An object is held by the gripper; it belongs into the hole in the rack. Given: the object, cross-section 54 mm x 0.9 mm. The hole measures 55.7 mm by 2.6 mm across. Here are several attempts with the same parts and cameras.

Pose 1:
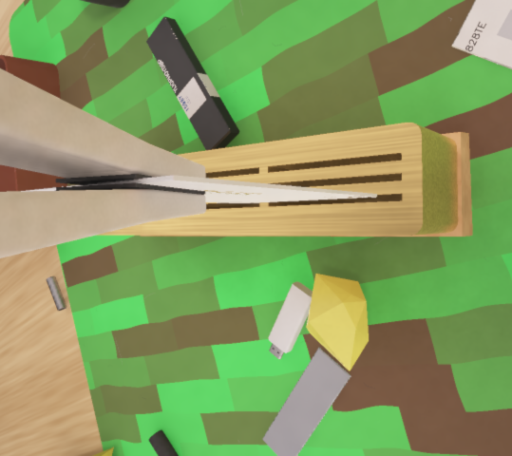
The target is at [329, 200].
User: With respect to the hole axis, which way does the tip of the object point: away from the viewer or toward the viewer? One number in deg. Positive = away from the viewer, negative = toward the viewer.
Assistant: 0
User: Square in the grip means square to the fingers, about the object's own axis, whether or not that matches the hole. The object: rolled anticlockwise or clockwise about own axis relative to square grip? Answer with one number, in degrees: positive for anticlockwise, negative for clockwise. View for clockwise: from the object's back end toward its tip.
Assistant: 0
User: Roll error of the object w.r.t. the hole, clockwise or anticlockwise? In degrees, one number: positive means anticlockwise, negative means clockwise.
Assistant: 0
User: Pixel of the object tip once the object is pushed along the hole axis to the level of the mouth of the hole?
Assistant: [329, 200]
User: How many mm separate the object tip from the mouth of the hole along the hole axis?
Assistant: 18 mm

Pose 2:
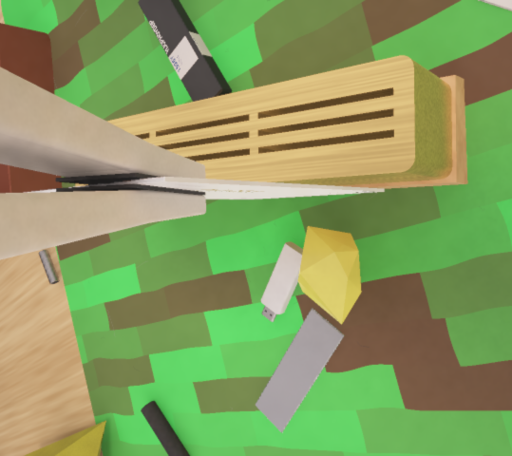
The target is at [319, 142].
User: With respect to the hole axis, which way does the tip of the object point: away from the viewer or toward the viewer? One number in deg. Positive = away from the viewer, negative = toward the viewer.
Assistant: -2
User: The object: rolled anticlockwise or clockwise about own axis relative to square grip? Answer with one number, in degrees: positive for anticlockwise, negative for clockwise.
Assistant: 0
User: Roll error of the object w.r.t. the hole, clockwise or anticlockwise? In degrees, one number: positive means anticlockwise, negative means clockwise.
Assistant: 0
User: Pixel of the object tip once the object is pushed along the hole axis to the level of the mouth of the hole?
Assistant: [328, 195]
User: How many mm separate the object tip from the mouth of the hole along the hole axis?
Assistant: 12 mm

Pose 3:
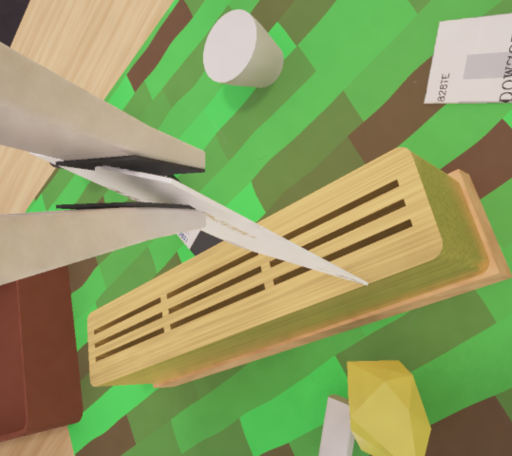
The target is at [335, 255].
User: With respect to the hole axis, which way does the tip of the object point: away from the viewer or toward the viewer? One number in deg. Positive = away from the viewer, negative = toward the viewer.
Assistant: 4
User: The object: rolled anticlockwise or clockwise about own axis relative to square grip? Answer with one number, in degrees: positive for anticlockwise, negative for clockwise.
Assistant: -12
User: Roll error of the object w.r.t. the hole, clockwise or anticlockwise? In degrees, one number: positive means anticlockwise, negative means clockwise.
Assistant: -33
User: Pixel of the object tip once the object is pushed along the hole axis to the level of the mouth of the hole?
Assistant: [307, 265]
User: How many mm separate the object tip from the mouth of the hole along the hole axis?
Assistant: 6 mm
